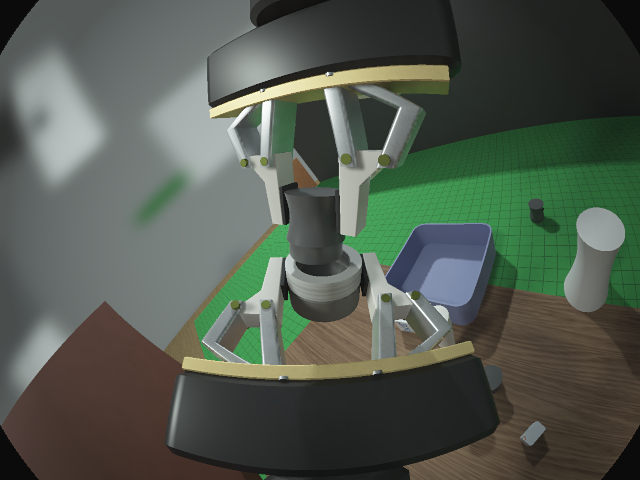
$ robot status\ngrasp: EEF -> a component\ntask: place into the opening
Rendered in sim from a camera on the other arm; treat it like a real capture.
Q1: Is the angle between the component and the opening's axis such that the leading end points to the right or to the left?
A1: left
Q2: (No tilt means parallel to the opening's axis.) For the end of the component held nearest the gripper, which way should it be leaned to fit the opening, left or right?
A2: left
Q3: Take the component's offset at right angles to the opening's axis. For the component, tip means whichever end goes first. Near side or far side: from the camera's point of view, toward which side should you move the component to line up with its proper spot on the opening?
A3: Near side
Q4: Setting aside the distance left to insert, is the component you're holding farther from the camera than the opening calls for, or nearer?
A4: Farther
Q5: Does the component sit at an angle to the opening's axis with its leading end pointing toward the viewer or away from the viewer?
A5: toward
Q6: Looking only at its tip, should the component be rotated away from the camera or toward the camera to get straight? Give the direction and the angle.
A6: Away from the camera, 7°
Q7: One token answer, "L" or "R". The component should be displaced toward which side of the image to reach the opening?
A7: R
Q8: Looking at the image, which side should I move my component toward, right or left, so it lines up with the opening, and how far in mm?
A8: Right, 3.7 mm
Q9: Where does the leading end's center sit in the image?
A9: (316, 253)
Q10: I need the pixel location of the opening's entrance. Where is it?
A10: (323, 259)
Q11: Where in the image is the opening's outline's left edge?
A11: (296, 261)
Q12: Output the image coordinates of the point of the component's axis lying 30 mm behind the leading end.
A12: (315, 197)
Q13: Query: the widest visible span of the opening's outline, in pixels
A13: 54 px
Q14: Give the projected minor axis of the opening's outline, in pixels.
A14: 29 px
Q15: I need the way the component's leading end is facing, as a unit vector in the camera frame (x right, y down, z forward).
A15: [0.00, 0.93, 0.36]
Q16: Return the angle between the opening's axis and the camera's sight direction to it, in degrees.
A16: 57°
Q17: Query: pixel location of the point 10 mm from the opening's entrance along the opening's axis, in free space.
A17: (322, 243)
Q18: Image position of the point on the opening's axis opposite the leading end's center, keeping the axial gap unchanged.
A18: (323, 256)
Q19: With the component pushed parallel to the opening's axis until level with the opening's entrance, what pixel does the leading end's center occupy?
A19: (316, 257)
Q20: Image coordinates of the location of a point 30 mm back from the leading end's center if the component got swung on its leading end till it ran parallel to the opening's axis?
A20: (313, 199)
